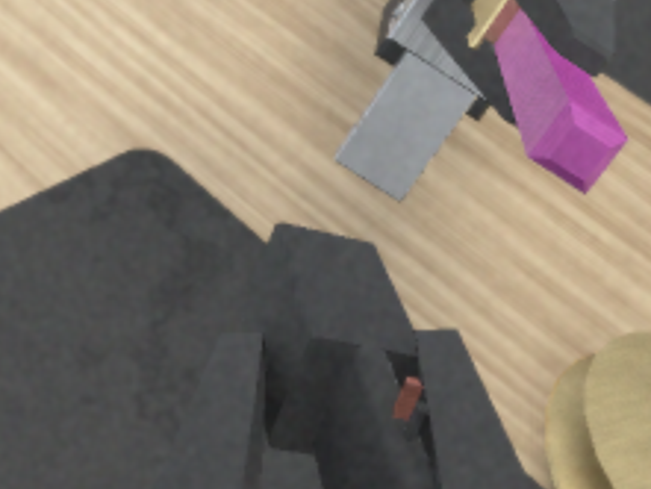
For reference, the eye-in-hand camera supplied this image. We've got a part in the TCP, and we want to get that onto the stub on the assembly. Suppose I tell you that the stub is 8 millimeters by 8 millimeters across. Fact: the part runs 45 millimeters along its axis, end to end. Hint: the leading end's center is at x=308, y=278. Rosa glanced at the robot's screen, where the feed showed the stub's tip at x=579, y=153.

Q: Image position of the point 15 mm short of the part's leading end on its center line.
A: x=336, y=362
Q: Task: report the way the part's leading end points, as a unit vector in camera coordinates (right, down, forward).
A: [-0.21, -0.31, 0.93]
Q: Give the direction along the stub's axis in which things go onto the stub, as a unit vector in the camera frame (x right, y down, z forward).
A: [0.08, -0.23, 0.97]
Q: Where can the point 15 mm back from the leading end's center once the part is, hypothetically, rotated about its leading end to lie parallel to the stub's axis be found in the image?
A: x=291, y=351
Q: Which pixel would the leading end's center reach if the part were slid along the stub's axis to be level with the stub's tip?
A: x=312, y=264
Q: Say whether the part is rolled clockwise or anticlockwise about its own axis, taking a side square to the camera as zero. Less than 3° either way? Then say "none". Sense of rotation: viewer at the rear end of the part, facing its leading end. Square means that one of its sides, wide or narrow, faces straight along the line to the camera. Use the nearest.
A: clockwise
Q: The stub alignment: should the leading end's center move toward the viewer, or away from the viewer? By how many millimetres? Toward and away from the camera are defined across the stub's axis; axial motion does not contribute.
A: toward, 12 mm
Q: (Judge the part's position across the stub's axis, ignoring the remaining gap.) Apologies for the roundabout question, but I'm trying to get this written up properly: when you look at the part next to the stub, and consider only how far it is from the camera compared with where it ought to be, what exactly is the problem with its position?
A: It's too far from the camera
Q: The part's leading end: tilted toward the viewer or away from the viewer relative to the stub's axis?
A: toward
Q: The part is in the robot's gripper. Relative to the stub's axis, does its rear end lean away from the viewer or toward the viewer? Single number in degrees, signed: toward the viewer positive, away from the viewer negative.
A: -6.9
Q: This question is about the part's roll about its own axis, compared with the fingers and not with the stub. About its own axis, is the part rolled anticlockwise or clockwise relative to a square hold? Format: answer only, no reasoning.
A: clockwise
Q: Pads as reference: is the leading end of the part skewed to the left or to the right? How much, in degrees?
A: left, 11.4°
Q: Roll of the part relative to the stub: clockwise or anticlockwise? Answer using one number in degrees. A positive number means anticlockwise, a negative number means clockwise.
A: 12.4
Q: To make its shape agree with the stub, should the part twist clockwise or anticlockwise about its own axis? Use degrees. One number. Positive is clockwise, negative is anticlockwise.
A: 12.4
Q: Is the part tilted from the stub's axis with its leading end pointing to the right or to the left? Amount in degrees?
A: left, 16.1°
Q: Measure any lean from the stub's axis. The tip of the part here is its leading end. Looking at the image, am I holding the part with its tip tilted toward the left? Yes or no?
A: Yes
